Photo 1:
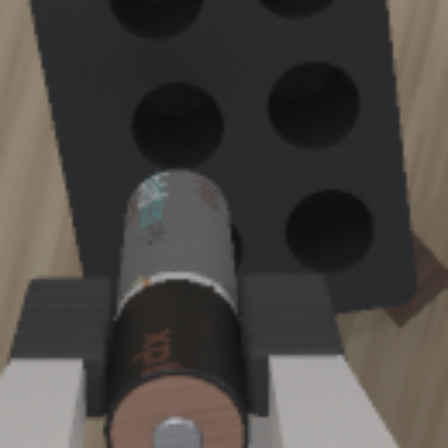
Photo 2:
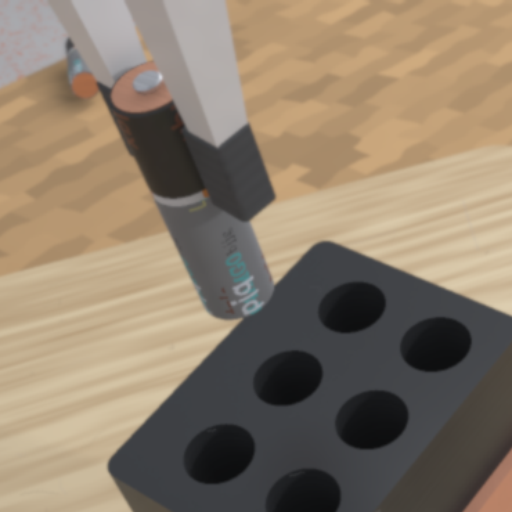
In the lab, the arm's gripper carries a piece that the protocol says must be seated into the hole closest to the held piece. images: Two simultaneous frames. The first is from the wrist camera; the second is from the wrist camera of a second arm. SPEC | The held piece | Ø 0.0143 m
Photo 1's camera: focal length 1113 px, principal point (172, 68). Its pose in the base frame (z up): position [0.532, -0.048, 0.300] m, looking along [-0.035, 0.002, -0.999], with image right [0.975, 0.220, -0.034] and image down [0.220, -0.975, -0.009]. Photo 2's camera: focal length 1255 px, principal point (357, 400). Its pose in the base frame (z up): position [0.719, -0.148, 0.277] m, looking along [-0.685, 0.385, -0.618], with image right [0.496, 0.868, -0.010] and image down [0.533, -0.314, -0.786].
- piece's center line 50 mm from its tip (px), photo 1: (177, 434)
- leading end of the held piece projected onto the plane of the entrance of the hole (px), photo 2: (274, 386)
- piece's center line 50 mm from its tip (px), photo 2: (149, 85)
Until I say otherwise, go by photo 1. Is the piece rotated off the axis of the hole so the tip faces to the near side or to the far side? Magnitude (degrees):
near side, 1 degree
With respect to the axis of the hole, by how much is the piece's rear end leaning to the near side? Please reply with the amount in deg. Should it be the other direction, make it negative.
-1
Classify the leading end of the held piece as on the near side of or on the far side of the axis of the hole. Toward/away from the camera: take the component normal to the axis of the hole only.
far side
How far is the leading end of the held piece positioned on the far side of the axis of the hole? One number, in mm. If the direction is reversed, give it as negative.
+3.3
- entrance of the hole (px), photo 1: (177, 126)
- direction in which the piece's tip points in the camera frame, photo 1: [0.01, -0.30, 0.95]
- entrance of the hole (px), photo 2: (287, 377)
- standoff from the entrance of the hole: 28.8 mm
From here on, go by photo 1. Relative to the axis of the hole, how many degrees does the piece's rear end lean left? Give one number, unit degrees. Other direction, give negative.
+1
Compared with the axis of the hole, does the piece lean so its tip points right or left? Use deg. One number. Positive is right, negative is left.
+1
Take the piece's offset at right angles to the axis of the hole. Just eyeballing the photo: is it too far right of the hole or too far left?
It's too far left.
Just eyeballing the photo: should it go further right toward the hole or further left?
It should go further right.
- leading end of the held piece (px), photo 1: (177, 216)
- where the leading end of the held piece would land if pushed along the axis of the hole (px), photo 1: (174, 146)
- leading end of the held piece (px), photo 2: (238, 293)
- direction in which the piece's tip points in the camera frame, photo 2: [0.22, 0.61, 0.77]
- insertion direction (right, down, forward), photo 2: [0.19, 0.61, 0.77]
